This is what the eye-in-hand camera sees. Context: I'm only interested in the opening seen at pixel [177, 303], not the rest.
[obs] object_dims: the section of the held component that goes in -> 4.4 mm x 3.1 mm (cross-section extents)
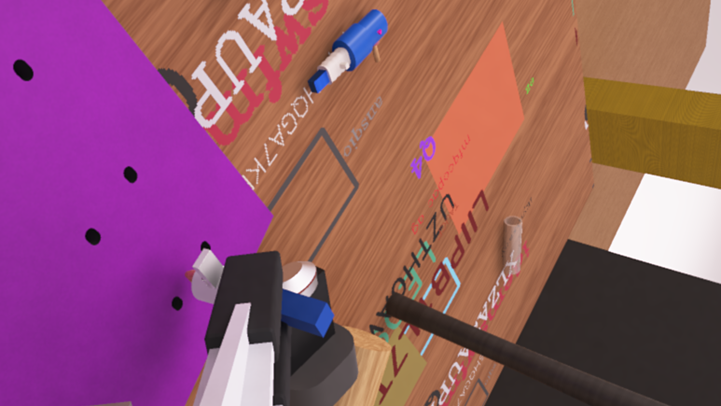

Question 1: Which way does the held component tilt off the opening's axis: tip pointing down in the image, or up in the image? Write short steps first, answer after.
Tip at [187, 274]
30 mm back along its center line: [278, 304]
If it were straight, that would be at [278, 293]
The difference has a component of 10.7 px down in the image
At about 4.18 px/mm, that's 10.7 / 4.18 = 2.6 mm
Its back end leans asin(2.6 / 30) = 5° that way, so its tip points up in the image
So: up

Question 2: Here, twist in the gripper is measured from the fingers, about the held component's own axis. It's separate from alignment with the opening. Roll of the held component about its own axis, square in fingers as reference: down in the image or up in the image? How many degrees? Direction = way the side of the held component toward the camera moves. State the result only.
32° down

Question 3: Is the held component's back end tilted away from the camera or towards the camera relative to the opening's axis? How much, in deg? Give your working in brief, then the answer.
If it were straight, the held component would be seen about 48° from end-on
It's seen about 50° from end-on
Its back end leans 50 - 48 = 2° away from the camera, so its tip points towards the camera
So: 2° away

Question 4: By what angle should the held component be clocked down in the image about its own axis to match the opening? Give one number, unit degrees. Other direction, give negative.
4

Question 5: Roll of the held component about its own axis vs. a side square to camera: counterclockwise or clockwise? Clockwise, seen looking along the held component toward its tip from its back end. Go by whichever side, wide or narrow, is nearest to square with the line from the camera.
clockwise

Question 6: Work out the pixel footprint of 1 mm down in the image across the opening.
3.8

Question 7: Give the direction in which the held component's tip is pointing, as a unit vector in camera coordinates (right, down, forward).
[-0.83, -0.20, 0.52]

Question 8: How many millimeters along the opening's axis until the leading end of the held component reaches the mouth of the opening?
2.4 mm

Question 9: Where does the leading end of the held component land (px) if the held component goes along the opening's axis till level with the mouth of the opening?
[181, 273]

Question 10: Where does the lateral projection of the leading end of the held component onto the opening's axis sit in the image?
[183, 305]
